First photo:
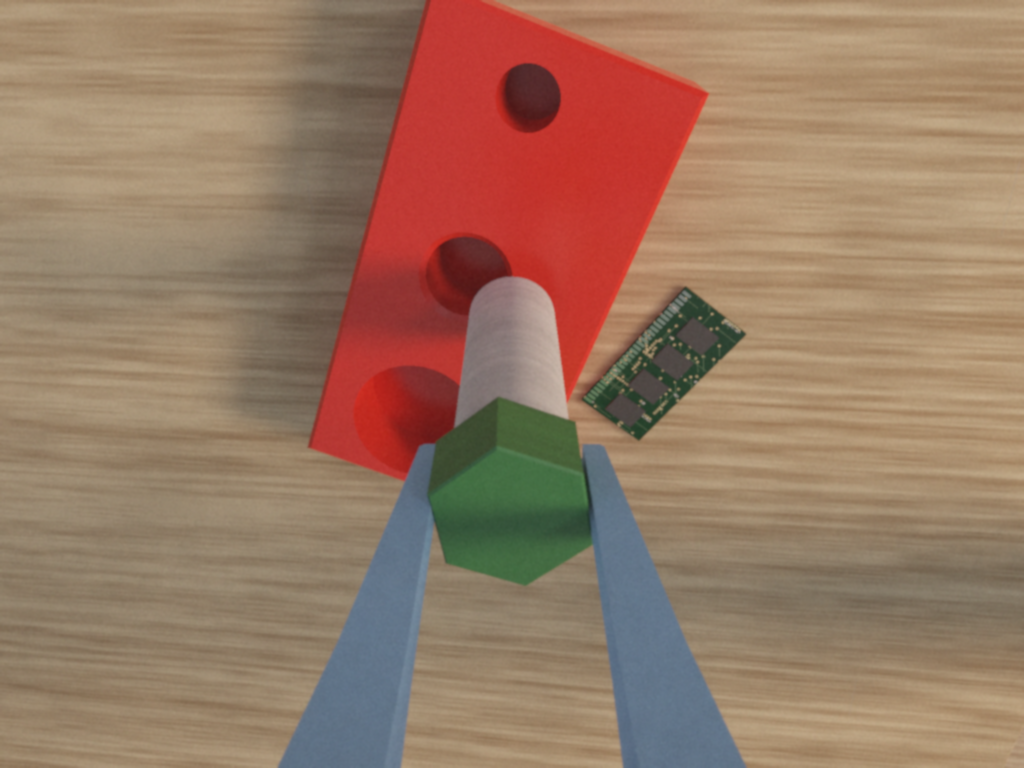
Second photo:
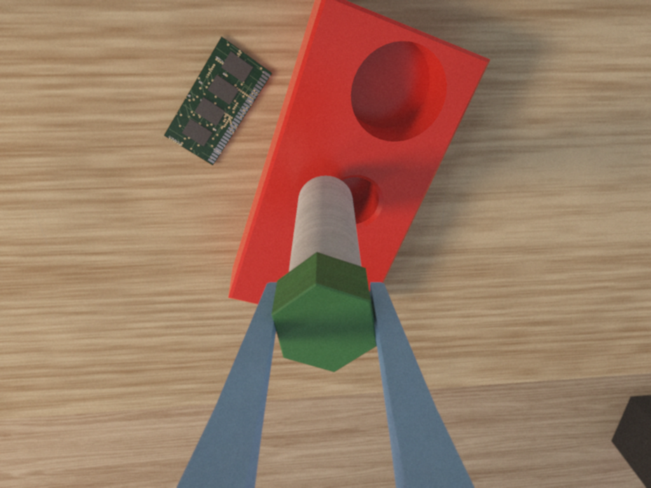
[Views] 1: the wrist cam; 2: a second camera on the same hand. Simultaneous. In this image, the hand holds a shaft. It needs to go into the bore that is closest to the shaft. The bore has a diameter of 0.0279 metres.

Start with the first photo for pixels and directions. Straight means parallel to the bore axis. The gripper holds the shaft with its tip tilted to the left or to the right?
The tip is tilted to the left.
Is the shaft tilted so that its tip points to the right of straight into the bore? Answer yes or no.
no
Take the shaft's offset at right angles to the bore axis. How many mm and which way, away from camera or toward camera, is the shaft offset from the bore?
2 mm away from the camera.
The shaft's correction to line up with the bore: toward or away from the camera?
Toward
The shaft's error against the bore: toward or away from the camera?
Away
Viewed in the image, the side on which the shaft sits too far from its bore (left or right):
Right
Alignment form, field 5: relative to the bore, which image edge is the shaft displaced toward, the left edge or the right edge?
Right edge
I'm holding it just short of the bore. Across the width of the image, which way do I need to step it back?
To the left.
